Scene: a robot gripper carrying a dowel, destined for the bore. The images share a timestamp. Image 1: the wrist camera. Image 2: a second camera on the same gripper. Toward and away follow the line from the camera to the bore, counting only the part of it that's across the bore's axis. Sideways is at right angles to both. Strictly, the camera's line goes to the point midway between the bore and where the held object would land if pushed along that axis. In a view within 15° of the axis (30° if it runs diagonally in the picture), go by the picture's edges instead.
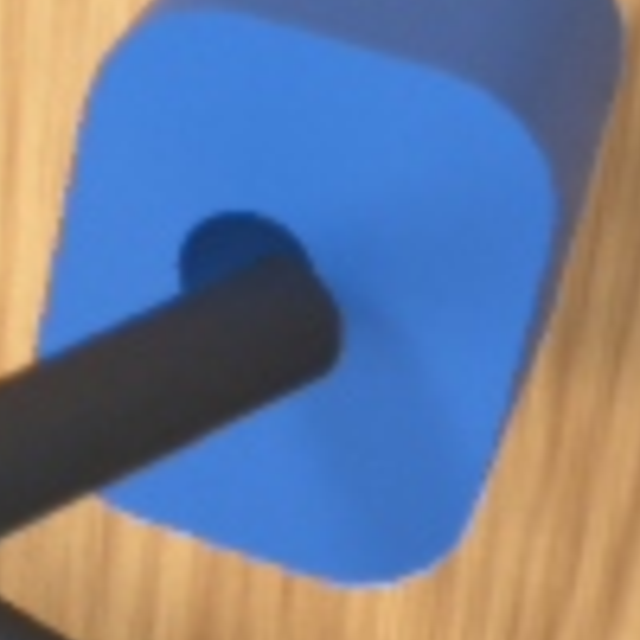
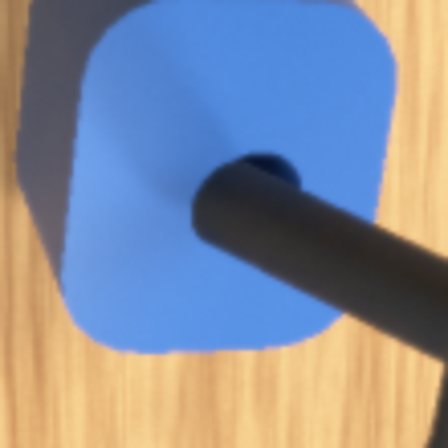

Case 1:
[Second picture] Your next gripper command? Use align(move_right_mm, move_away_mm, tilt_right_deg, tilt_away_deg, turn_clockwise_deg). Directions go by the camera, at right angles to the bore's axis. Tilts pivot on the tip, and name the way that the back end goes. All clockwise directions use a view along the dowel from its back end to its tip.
align(2.9, 2.3, -23, -11, 0)
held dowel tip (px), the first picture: (289,317)
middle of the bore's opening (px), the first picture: (245,274)
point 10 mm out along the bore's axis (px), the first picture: (203,344)
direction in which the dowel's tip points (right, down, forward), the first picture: [0.75, -0.28, 0.60]
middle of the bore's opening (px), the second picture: (256,193)
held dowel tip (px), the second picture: (226,203)
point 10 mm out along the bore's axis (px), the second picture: (283,239)
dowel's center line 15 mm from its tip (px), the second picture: (334,256)
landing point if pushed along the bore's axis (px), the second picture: (219,190)
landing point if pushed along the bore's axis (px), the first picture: (300,297)
